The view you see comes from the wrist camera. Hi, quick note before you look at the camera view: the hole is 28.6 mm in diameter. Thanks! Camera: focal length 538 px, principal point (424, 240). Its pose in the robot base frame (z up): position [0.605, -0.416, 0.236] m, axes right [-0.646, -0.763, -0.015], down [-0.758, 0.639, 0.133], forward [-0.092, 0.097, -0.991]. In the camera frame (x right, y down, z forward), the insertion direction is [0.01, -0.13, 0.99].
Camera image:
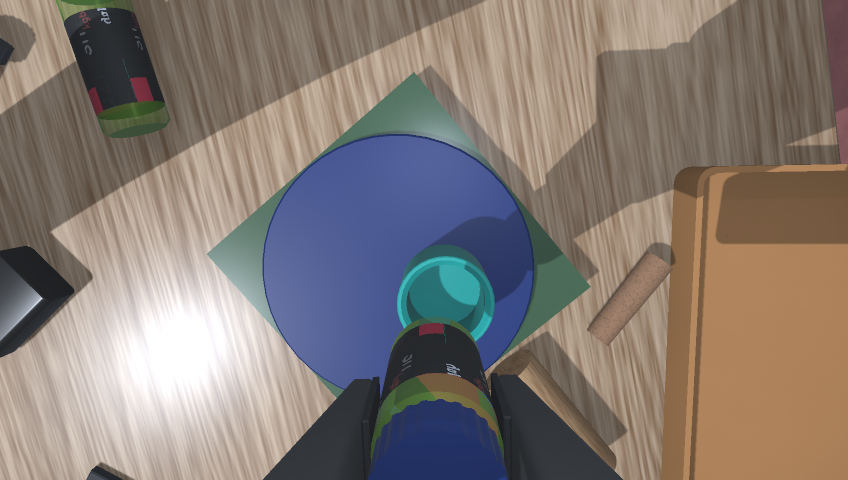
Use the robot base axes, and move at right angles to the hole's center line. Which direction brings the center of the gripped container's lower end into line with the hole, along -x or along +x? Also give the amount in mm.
+x, 2.1 mm
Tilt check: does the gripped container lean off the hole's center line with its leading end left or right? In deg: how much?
0 degrees
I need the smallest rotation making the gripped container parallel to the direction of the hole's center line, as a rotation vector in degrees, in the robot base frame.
[0, 0, 0]
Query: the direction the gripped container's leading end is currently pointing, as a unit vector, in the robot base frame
[0.00, 0.00, -1.00]
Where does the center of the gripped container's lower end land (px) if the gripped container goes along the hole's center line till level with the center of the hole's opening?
(434, 321)
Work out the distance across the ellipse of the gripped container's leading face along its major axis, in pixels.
74 px
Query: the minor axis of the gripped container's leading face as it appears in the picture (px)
71 px
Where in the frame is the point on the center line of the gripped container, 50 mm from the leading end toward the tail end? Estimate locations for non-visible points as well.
(436, 444)
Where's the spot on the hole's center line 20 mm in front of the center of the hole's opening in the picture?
(447, 320)
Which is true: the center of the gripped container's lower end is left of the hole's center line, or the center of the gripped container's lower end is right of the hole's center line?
Left
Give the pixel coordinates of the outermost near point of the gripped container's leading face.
(432, 321)
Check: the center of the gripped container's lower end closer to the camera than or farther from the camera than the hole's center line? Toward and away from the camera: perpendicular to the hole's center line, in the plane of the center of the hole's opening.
Farther
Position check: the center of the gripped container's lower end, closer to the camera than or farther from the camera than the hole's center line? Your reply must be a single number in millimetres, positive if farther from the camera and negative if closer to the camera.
6.1
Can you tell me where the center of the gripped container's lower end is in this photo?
(434, 357)
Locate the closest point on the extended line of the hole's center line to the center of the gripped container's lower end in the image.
(449, 336)
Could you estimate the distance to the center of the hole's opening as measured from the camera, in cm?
19.5 cm
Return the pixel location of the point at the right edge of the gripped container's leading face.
(471, 355)
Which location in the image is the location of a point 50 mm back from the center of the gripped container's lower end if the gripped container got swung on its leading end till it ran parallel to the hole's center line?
(436, 444)
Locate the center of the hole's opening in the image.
(445, 304)
